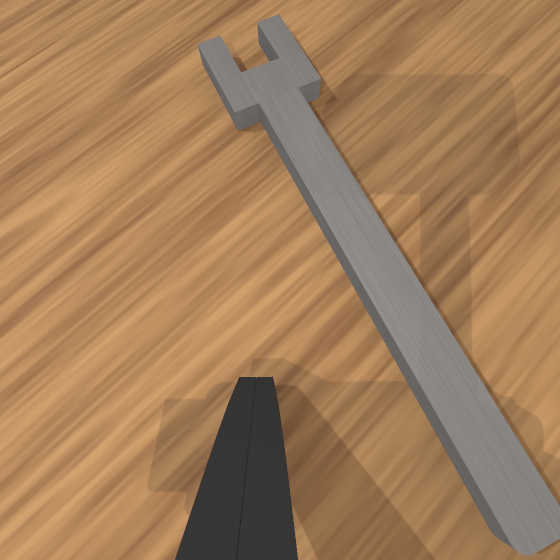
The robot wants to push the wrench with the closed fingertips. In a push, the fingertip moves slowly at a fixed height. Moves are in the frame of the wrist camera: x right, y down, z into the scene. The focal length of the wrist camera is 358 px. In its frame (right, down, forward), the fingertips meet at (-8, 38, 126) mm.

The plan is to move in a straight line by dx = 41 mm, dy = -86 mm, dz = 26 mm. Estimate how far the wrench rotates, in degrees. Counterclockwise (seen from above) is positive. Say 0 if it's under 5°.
0

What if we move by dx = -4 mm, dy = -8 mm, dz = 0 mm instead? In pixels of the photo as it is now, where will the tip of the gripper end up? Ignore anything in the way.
(244, 365)

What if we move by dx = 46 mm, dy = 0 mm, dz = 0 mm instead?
(388, 388)
